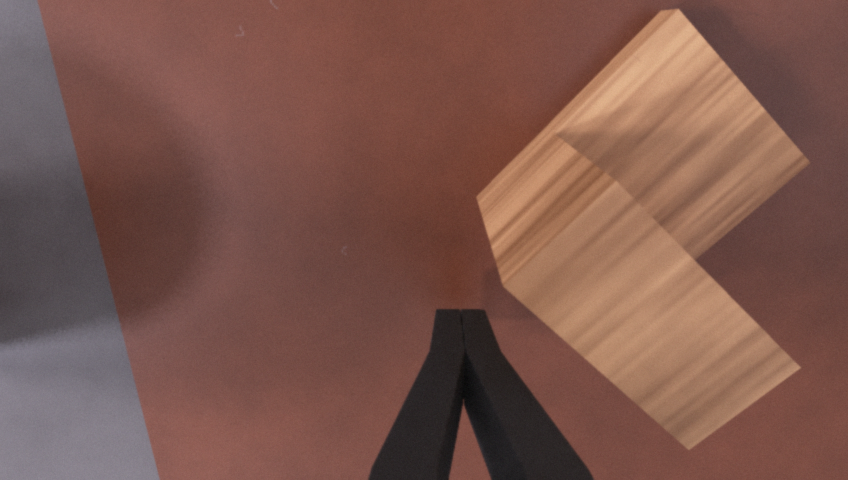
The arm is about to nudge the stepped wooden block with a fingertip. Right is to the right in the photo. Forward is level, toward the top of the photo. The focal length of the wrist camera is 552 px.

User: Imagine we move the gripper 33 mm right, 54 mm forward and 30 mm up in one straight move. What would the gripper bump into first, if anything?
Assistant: The stepped wooden block

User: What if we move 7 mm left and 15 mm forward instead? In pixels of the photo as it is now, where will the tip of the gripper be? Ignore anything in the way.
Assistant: [436, 290]

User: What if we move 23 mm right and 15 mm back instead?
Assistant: [532, 378]

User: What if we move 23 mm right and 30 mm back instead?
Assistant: [529, 416]

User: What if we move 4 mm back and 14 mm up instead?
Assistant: [461, 373]
